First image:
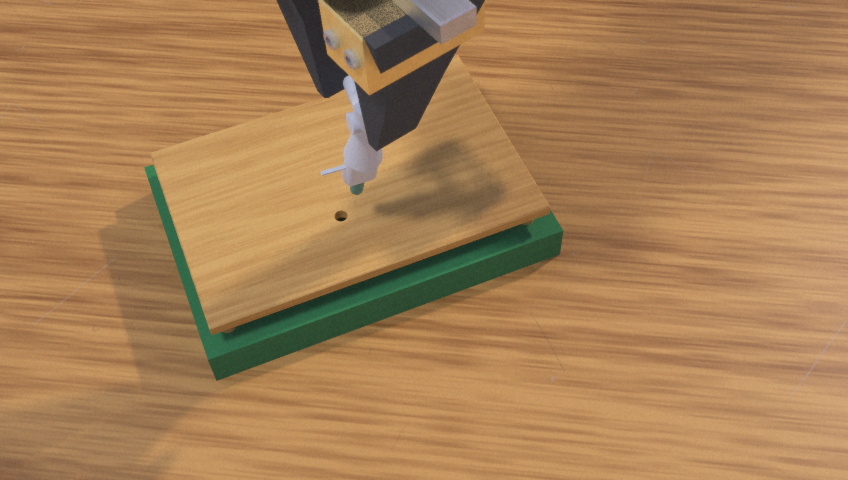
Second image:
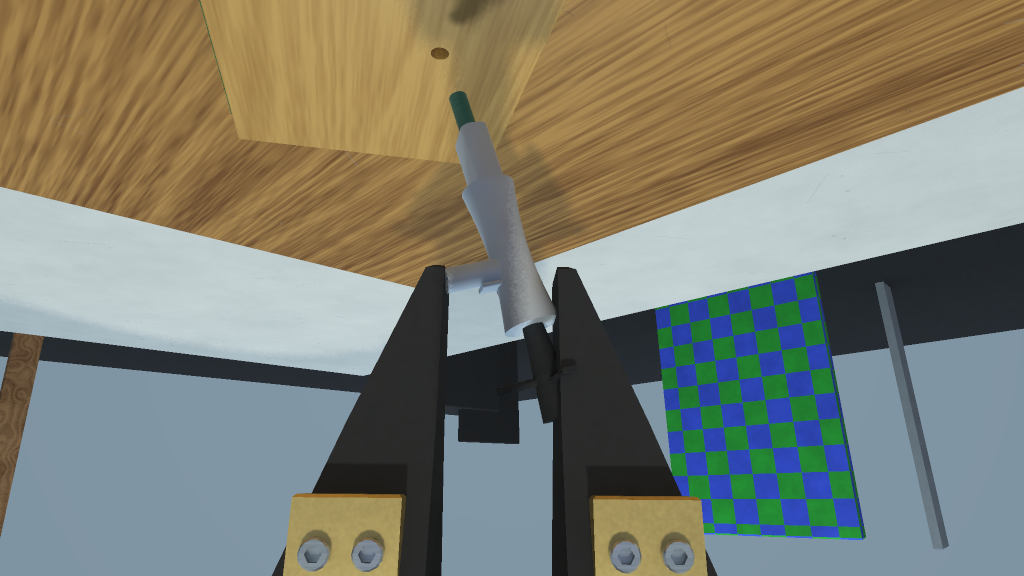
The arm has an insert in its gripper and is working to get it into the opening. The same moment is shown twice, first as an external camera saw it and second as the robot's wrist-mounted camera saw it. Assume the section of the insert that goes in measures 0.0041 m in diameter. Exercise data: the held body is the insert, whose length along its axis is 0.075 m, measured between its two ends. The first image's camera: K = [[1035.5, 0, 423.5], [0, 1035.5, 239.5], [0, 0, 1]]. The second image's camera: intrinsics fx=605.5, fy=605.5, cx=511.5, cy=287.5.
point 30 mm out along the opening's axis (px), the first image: (331, 157)
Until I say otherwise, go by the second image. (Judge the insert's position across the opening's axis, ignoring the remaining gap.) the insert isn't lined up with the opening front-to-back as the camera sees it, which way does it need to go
back, away from the camera
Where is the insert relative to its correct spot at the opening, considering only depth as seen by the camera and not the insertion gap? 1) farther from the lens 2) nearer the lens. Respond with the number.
2
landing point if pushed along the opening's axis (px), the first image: (360, 218)
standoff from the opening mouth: 15 mm
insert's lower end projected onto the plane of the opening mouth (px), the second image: (457, 40)
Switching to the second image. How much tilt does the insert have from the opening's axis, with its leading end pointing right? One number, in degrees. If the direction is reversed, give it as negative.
-16
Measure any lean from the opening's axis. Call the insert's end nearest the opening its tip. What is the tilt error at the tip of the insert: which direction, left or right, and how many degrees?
Left, 16°
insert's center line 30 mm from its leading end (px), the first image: (364, 145)
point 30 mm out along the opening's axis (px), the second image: (438, 164)
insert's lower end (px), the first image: (356, 189)
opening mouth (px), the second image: (439, 53)
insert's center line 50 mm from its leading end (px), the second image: (523, 298)
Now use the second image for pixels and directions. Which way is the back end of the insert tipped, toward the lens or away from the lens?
Toward the lens
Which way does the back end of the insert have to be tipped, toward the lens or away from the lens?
Away from the lens
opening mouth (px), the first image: (340, 215)
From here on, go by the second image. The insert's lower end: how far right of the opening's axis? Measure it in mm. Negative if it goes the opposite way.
4
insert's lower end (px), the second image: (457, 96)
